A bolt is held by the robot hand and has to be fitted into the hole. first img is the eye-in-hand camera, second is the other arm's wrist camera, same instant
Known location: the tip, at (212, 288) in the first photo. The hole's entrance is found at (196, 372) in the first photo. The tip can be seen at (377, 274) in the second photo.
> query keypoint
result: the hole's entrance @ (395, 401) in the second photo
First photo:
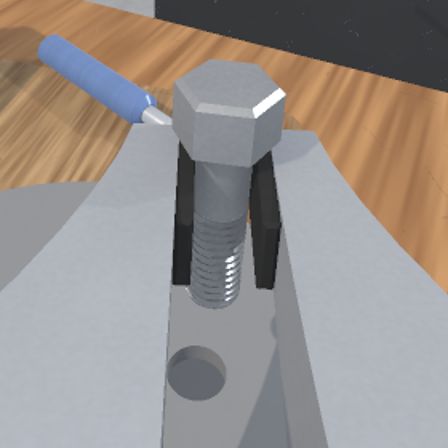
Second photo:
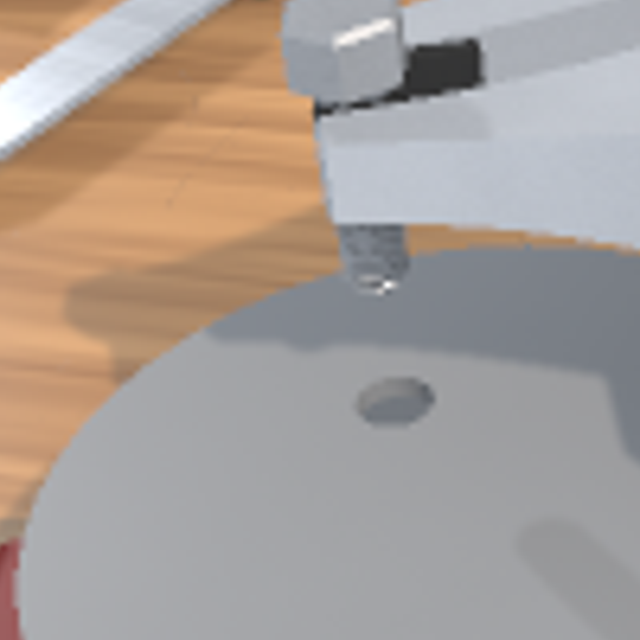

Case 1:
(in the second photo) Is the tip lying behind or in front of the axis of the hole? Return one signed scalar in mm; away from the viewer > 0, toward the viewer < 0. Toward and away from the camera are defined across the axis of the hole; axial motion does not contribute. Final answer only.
1
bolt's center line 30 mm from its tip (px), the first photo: (227, 115)
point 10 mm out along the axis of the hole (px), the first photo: (200, 325)
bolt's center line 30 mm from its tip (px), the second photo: (344, 47)
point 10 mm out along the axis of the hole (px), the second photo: (385, 333)
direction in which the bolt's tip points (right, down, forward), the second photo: [0.08, 0.85, 0.53]
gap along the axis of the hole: 17 mm
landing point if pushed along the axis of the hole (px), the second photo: (394, 394)
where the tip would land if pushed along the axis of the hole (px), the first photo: (205, 372)
